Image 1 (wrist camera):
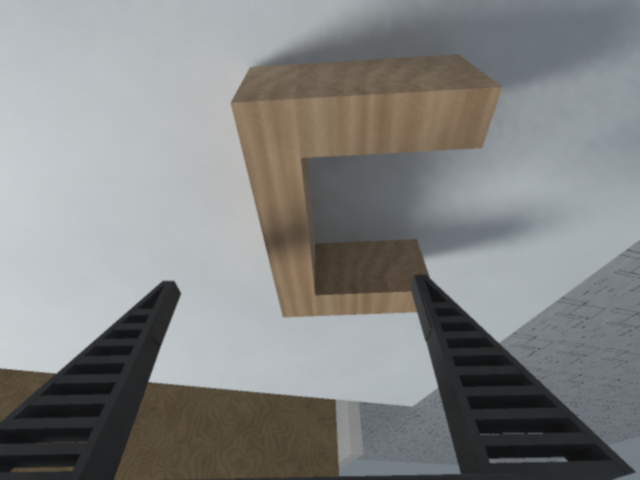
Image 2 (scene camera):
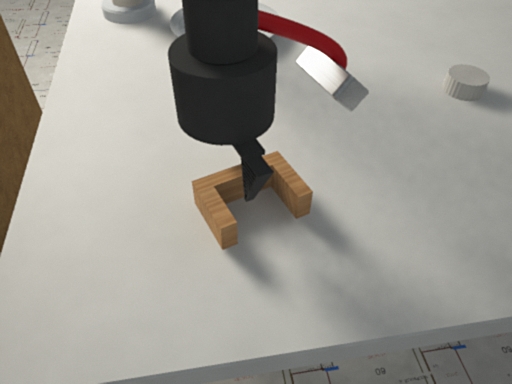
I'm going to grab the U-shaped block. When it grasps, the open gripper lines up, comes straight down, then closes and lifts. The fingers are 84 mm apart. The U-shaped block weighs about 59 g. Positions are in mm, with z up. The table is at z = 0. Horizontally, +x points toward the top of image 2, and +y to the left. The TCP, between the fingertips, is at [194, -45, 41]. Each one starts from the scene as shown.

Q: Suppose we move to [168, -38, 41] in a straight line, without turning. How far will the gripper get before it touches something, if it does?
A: All the way

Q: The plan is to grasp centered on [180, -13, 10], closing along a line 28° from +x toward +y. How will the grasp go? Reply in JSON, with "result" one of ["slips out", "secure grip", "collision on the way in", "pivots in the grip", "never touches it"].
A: {"result": "collision on the way in"}

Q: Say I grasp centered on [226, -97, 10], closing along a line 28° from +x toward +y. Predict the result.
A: A finger hits the U-shaped block on the way in.
